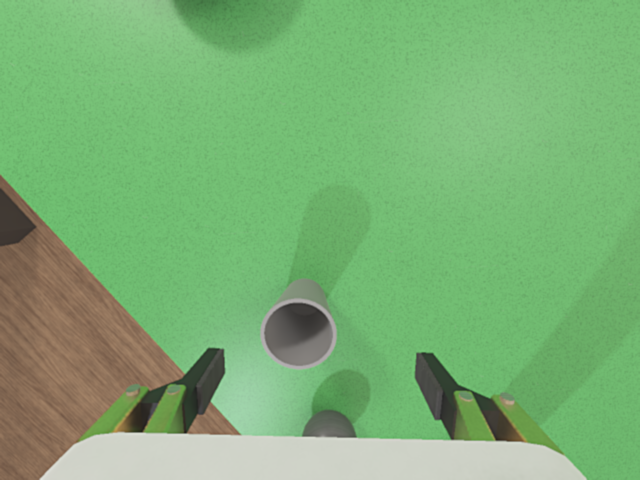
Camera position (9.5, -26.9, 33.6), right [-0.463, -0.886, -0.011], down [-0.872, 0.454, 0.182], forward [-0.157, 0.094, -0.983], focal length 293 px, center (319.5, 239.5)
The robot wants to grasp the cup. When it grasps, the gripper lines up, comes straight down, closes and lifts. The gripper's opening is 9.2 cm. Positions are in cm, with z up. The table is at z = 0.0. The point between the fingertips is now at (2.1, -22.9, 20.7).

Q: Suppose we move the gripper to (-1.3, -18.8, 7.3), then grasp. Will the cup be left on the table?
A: No

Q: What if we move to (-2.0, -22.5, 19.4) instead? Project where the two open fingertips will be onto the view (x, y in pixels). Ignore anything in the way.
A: (265, 409) and (432, 413)

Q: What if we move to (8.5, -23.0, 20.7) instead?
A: (155, 244) and (359, 248)

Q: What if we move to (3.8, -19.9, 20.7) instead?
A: (155, 357) and (345, 361)

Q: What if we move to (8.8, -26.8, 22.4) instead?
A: (209, 201) and (450, 205)
